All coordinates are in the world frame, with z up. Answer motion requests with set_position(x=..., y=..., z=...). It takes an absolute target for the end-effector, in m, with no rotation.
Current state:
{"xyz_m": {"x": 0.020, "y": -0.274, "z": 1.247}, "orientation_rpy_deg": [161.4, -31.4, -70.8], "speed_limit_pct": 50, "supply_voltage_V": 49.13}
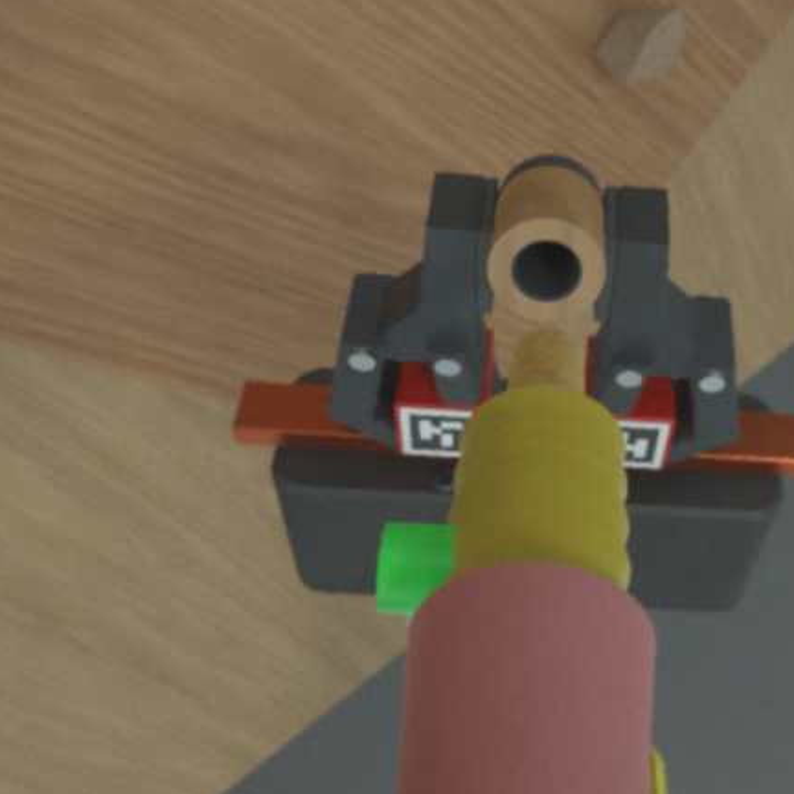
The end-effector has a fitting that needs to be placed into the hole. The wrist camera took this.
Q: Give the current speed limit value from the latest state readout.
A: 50%
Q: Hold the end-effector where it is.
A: set_position(x=0.020, y=-0.274, z=1.247)
